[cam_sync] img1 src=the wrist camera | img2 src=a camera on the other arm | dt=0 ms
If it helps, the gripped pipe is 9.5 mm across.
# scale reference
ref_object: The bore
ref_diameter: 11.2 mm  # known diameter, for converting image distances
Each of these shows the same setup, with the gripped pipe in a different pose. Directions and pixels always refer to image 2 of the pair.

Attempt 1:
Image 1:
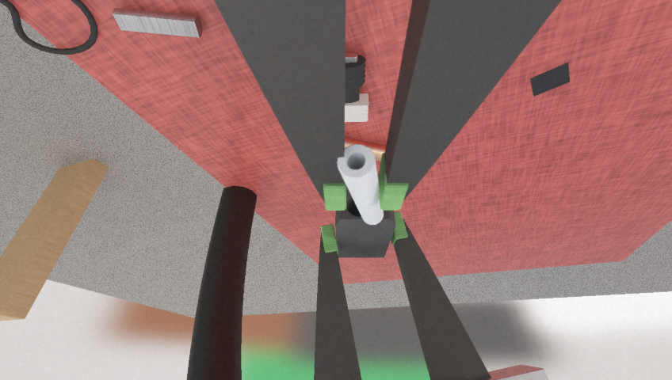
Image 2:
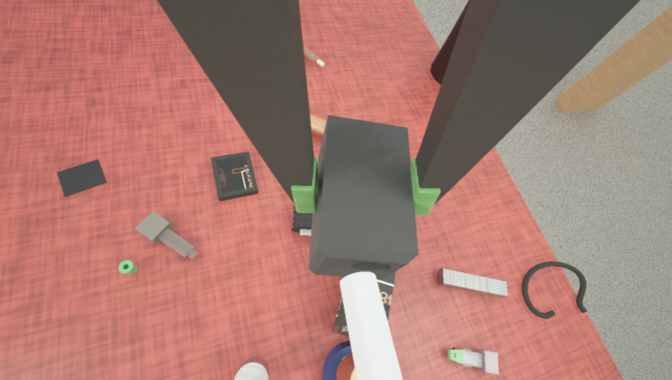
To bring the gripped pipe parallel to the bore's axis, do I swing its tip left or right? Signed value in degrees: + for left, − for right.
-13
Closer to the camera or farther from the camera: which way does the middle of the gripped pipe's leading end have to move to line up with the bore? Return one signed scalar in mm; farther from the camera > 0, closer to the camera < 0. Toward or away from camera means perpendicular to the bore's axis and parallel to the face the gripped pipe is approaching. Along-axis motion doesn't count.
8.6
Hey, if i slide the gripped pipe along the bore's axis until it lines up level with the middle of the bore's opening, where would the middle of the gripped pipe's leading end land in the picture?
[357, 259]

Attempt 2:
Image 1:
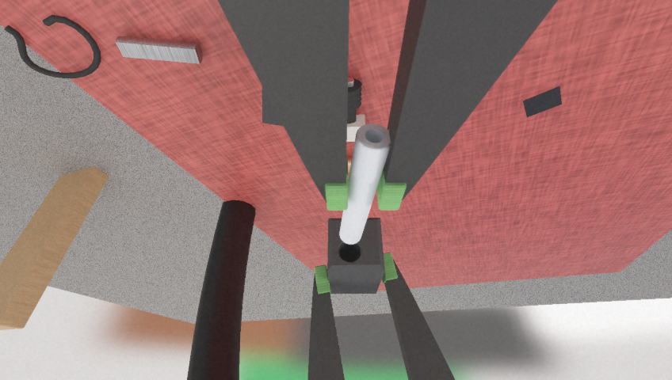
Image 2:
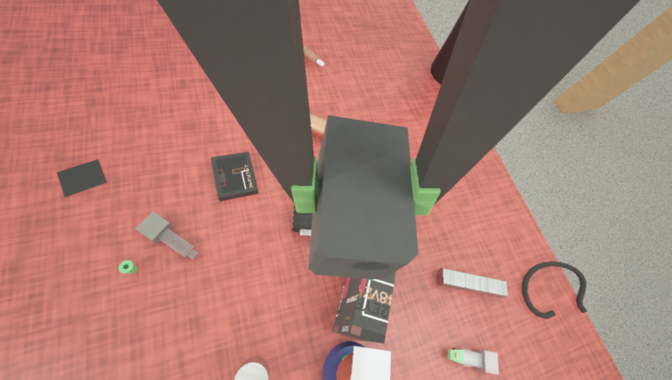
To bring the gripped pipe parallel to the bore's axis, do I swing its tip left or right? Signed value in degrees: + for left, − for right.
4
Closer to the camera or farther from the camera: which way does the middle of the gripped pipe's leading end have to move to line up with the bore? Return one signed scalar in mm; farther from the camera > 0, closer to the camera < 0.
0.4
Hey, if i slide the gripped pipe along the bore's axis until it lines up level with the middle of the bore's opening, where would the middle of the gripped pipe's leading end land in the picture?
[371, 267]

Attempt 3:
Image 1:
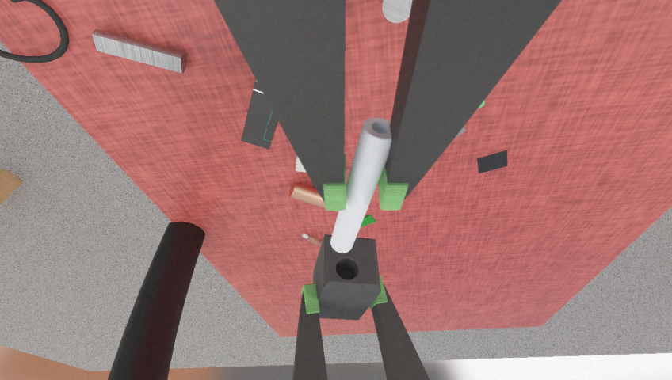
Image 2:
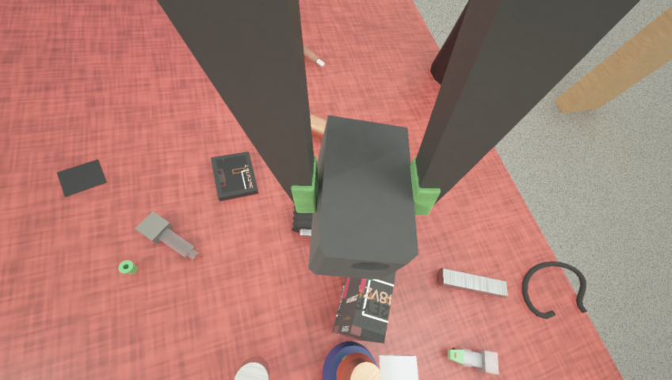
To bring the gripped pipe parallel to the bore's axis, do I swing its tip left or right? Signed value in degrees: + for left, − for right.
-2
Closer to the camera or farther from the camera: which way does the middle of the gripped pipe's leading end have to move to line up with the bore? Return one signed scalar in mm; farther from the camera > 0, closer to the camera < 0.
-2.7
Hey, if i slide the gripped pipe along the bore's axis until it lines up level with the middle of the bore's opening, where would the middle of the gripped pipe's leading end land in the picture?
[393, 269]

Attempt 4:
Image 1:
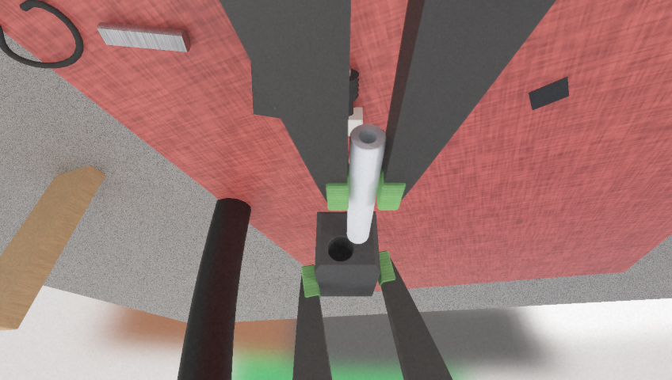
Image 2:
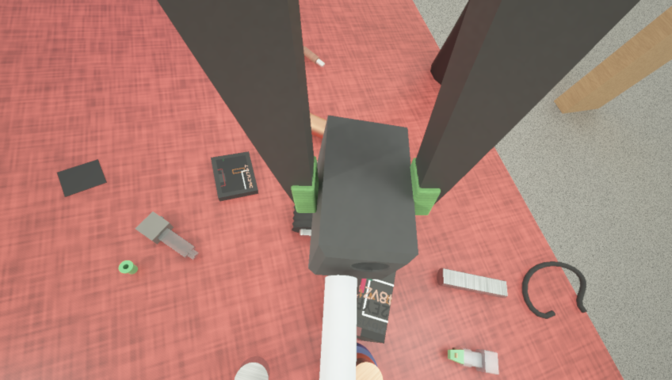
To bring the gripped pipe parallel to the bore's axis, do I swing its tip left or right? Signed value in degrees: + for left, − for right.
0
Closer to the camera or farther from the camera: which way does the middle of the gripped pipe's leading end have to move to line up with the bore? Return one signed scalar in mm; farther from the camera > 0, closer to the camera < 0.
-3.8
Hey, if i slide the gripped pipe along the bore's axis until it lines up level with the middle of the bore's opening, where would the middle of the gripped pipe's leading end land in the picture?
[341, 269]

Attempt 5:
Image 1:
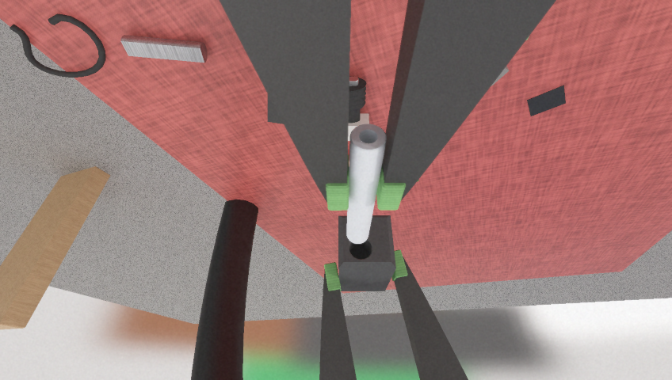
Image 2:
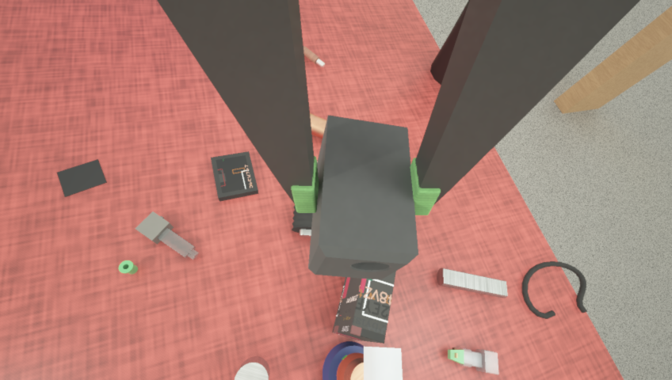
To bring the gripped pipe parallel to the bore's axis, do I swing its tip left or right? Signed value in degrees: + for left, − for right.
0
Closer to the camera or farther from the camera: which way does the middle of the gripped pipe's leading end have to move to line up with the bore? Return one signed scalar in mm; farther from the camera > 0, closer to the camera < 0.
0.7
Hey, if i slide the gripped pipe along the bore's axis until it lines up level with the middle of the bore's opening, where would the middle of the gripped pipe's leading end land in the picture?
[380, 266]

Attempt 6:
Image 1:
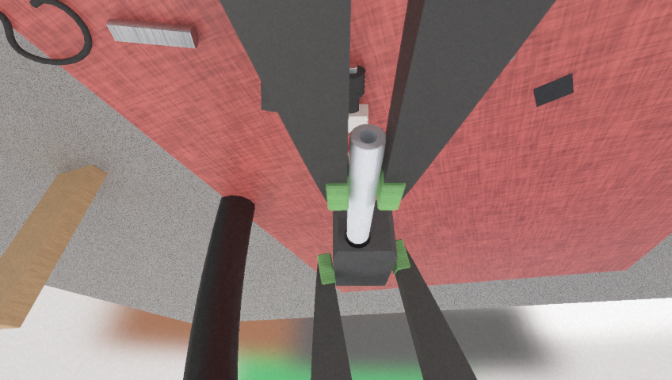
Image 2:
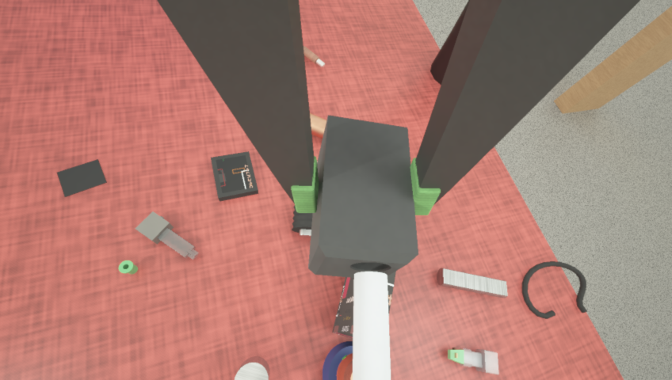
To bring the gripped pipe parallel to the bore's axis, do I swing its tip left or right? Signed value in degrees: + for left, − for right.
0
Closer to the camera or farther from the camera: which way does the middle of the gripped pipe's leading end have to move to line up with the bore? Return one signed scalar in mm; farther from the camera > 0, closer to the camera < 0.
0.0
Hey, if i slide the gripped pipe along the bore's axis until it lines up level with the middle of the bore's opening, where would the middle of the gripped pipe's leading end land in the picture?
[370, 267]
